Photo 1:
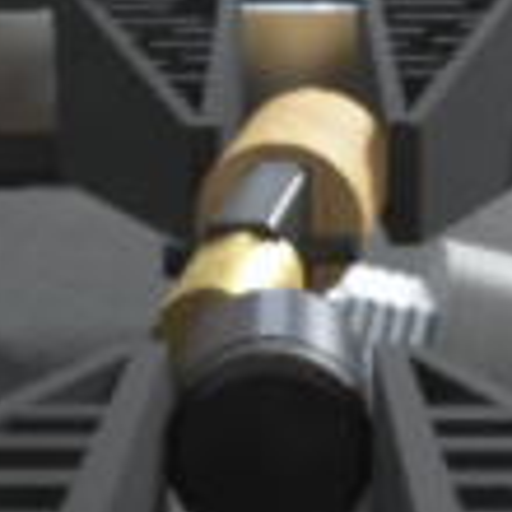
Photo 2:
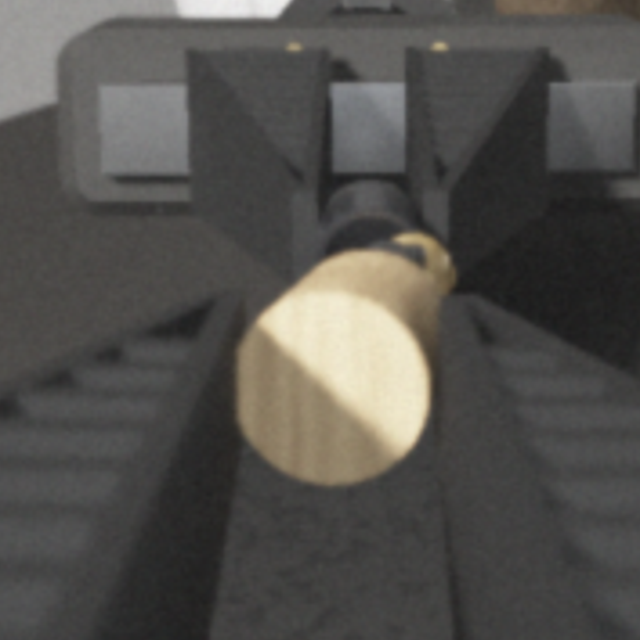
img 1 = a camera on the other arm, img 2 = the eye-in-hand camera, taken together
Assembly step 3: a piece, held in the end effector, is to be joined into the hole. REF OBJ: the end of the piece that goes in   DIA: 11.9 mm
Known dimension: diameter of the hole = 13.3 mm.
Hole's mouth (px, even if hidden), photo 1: (272, 375)
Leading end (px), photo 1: (210, 344)
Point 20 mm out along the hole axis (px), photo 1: (273, 320)
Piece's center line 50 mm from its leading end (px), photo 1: (291, 205)
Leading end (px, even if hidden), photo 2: (413, 274)
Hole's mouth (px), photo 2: (371, 263)
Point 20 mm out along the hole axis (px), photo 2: (371, 297)
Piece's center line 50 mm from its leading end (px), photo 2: (358, 349)
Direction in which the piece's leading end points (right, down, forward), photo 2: [0.14, -0.13, 0.98]
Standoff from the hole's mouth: 9 mm
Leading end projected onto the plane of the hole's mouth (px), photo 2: (411, 260)
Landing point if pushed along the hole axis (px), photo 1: (206, 370)
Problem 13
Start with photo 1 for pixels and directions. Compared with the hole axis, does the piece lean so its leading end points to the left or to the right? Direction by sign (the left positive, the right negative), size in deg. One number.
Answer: 8
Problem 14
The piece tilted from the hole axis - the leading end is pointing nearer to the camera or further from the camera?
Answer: Further
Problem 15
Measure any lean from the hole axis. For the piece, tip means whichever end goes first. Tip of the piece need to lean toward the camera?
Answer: Yes
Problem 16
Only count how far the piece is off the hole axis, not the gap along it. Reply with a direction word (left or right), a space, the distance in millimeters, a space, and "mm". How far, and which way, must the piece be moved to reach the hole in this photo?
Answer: right 6 mm
